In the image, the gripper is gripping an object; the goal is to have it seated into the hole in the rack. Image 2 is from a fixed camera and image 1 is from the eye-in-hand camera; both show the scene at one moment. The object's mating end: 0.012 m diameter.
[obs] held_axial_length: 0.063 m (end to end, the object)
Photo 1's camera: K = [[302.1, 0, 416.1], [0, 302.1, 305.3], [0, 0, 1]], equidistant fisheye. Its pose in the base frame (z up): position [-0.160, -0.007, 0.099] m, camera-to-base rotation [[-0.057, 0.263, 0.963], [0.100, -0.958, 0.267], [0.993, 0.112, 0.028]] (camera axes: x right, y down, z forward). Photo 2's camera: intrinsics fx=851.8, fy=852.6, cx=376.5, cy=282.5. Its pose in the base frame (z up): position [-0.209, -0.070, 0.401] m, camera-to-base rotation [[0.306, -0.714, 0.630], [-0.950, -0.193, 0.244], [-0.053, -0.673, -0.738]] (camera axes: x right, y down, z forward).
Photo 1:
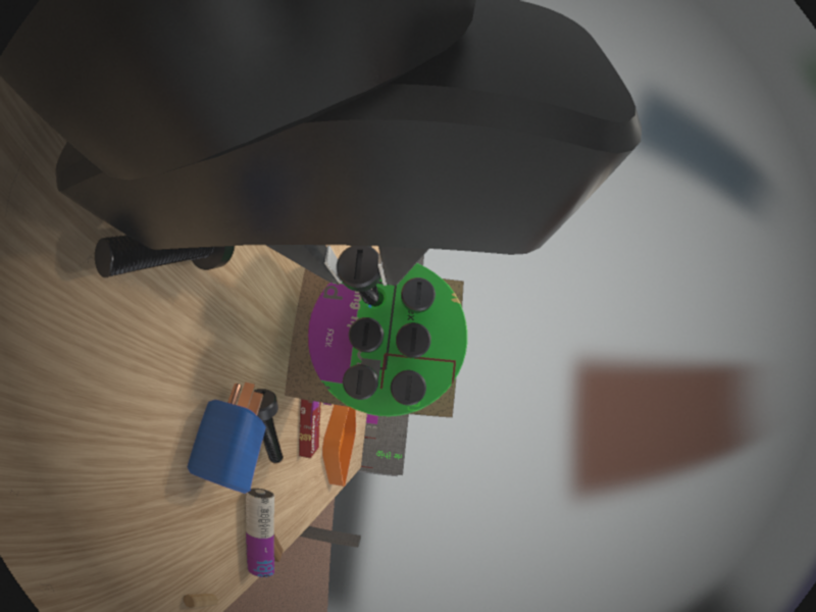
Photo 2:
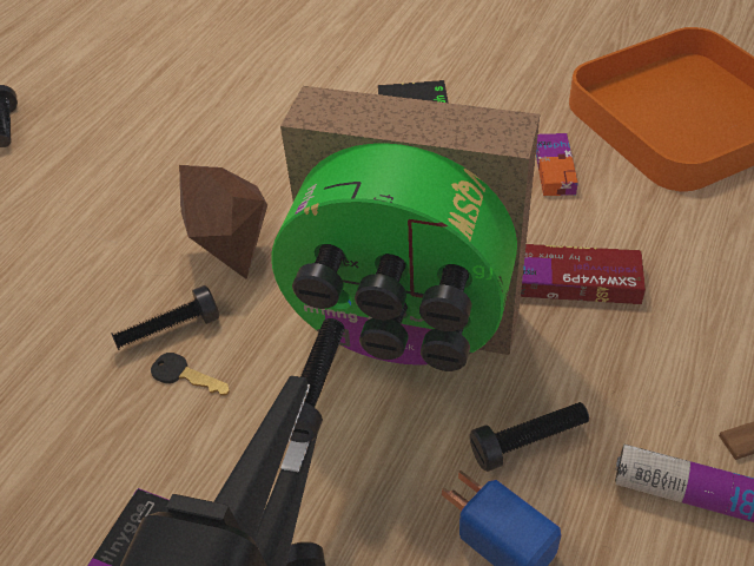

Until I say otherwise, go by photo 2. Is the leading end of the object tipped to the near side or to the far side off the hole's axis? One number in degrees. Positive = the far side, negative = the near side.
0
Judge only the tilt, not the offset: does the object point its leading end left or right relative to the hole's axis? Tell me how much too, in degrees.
0 deg
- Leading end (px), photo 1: (370, 296)
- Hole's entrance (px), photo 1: (375, 297)
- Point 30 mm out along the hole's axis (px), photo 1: (371, 286)
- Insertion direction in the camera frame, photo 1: [-0.05, 0.22, 0.97]
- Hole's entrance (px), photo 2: (336, 298)
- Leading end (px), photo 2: (334, 325)
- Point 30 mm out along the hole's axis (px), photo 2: (318, 342)
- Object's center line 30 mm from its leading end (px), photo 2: (315, 372)
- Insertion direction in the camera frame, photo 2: [0.27, -0.72, 0.64]
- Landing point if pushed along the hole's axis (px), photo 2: (343, 300)
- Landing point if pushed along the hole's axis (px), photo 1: (372, 302)
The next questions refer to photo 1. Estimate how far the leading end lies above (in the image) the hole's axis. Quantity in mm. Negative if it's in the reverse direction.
-3.8
